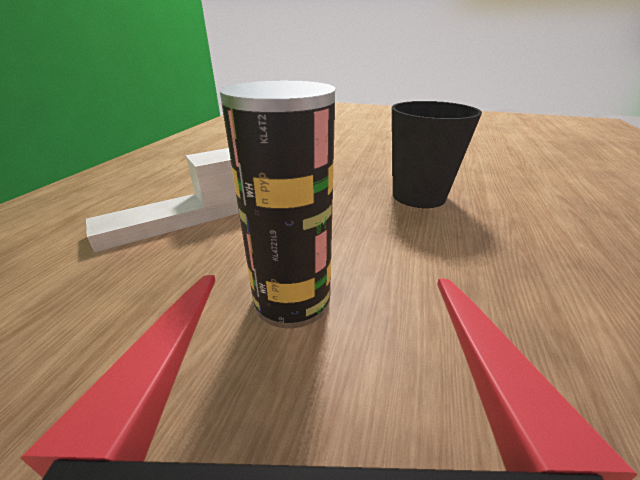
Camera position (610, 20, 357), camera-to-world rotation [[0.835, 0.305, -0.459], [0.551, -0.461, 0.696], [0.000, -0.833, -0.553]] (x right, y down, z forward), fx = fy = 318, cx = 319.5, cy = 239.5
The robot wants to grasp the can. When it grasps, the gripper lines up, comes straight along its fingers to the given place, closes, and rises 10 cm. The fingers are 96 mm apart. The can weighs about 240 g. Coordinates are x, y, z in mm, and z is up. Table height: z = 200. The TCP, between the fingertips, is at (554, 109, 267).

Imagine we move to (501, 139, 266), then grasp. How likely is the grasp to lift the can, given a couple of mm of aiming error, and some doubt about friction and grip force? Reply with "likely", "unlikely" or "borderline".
likely

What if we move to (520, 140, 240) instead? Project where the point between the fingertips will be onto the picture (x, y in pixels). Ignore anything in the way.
(305, 264)

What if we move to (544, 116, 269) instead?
(315, 259)
